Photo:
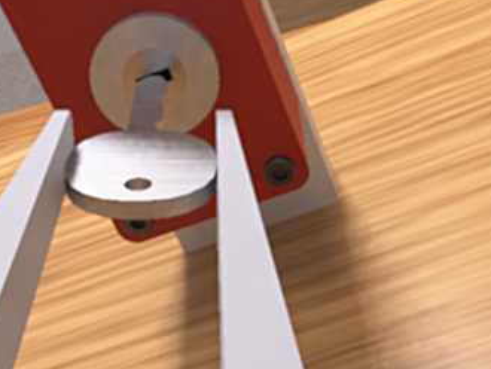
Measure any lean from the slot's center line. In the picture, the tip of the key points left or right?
left
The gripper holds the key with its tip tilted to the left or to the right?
The tip is tilted to the left.
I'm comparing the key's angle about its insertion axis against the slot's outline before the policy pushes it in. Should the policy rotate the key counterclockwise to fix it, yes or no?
Yes.
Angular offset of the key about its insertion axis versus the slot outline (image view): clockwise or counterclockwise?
clockwise
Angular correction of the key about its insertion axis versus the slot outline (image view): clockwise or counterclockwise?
counterclockwise
